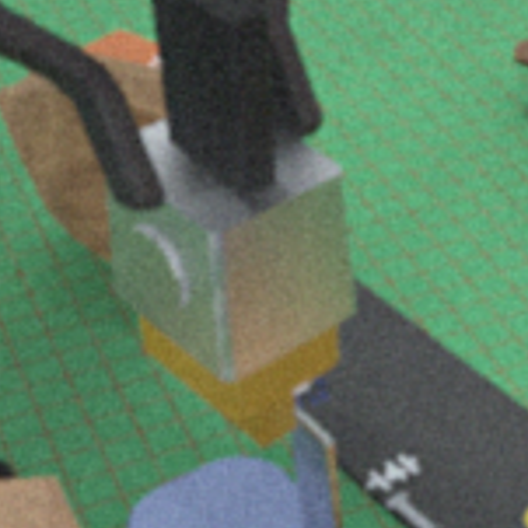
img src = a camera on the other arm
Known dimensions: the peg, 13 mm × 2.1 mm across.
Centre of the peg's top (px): [310, 423]
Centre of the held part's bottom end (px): [247, 411]
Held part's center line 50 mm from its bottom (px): [225, 191]
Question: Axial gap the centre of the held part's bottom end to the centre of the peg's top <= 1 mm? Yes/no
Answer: Yes
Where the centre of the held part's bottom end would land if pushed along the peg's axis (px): [248, 415]
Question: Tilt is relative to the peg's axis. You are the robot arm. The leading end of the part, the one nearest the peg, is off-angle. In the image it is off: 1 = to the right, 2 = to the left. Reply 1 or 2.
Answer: 2
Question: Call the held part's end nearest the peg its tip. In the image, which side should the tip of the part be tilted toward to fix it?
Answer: Right
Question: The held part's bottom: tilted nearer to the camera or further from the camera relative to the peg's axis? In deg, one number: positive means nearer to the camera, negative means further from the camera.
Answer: -4.3
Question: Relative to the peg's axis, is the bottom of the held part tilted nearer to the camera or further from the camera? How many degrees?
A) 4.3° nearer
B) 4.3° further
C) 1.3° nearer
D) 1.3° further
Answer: B
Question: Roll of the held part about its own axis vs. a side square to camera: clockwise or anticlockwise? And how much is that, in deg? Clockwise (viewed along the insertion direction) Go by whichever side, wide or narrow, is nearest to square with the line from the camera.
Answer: Anticlockwise, 34.0°
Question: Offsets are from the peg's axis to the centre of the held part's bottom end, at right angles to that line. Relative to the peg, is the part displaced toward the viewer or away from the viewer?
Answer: Away from the viewer
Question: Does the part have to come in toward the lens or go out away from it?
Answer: in
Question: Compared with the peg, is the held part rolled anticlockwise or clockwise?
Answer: Anticlockwise
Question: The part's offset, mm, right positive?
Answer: -11 mm
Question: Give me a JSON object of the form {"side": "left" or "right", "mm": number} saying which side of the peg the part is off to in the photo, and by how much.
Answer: {"side": "left", "mm": 11}
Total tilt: 4.7°
